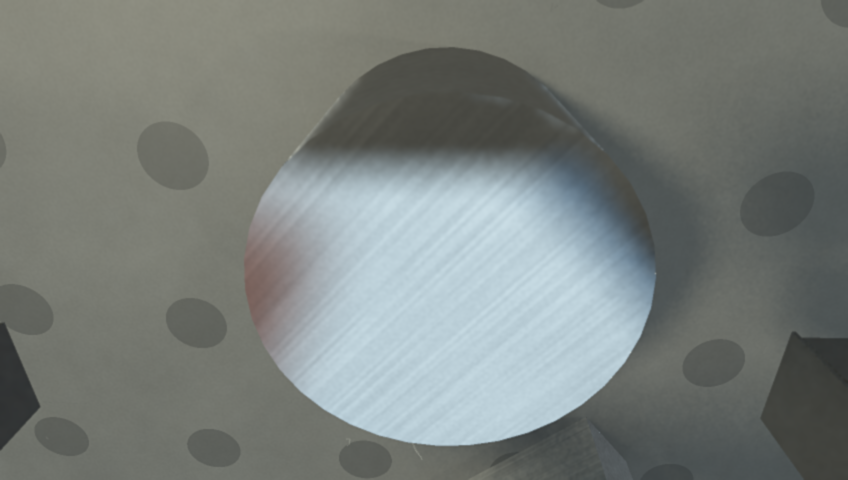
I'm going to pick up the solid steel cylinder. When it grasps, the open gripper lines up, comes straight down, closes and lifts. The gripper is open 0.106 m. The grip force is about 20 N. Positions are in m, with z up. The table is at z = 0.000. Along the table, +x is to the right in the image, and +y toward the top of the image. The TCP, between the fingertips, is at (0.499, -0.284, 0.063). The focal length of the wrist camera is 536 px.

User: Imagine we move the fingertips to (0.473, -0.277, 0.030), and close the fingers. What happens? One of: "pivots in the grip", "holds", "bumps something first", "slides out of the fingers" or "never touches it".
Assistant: bumps something first

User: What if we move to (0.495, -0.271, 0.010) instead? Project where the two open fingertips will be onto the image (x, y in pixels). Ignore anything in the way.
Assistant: (149, 165) and (633, 166)

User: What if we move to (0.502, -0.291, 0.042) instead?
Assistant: (127, 324) and (712, 331)

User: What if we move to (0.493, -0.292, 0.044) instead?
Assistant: (71, 334) and (664, 341)
